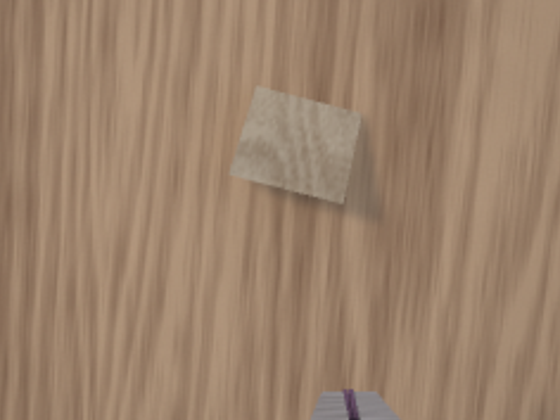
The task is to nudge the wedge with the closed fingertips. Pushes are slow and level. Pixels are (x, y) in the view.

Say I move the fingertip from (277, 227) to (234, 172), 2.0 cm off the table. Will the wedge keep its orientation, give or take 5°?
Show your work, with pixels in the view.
In the view, it goes mostly up.
The center of mass is at (295, 154).
The push's line passes left of the center of mass.
Pushing up, left of the center of mass, turns it clockwise.
Answer: No
